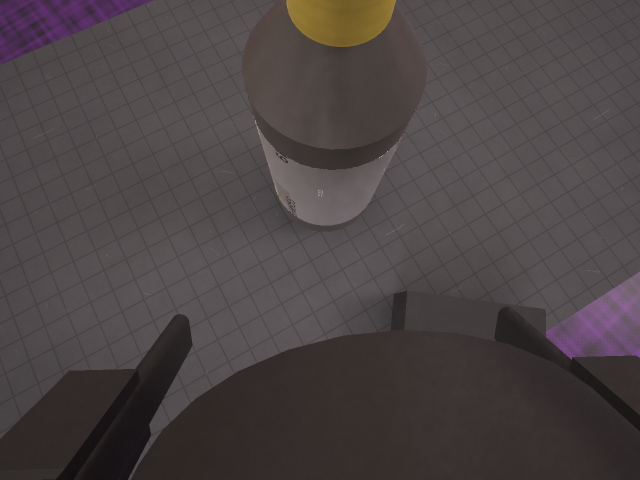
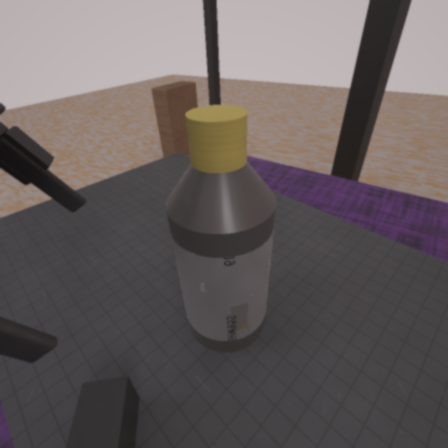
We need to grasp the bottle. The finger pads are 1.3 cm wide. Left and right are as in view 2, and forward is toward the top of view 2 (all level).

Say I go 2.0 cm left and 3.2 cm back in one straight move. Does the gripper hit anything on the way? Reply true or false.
false
